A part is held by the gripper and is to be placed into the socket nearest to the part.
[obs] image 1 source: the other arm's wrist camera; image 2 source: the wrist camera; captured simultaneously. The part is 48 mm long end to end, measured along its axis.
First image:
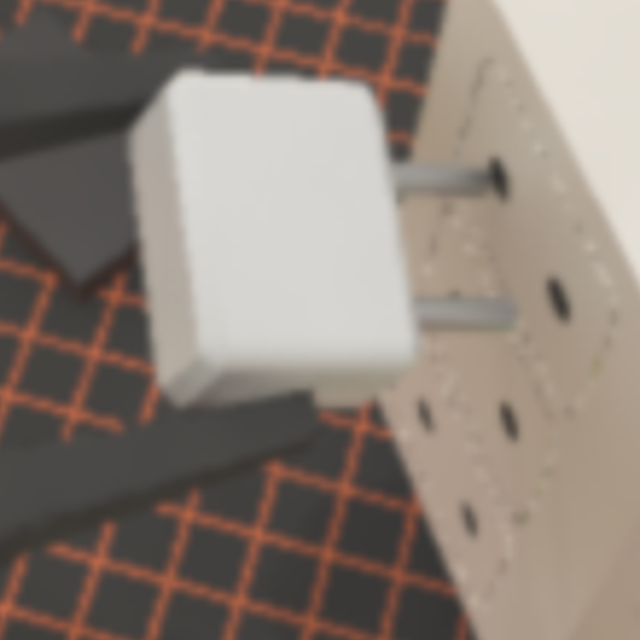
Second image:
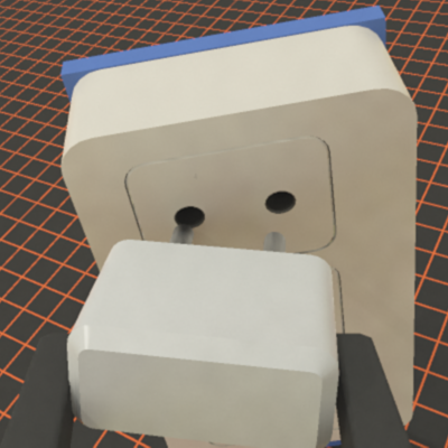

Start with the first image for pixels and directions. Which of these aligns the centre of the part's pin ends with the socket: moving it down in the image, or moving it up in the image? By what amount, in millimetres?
0 mm
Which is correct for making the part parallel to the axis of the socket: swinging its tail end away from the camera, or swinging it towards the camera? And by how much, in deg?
away, 13°
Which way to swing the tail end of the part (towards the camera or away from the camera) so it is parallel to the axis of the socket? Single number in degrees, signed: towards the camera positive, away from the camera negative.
-13
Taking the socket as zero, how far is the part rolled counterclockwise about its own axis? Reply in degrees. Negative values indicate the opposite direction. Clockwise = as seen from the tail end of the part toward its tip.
-10
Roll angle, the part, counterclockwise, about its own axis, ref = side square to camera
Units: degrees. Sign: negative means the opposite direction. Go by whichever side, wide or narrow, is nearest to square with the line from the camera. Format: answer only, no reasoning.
23
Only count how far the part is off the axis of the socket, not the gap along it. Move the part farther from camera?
No
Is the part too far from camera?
Yes
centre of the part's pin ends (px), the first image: [498, 247]
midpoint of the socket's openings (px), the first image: [528, 238]
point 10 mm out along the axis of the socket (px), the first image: [458, 258]
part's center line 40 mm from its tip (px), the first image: [221, 239]
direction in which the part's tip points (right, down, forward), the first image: [0.93, 0.05, 0.36]
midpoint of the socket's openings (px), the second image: [234, 210]
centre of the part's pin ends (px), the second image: [229, 236]
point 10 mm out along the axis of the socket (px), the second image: [239, 245]
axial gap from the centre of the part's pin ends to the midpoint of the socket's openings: 3 mm
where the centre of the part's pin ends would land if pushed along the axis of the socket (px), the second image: [228, 227]
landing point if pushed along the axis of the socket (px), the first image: [516, 242]
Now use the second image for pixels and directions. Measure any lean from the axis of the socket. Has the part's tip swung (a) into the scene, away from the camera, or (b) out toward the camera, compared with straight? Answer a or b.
a
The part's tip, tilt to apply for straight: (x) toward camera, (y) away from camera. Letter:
x
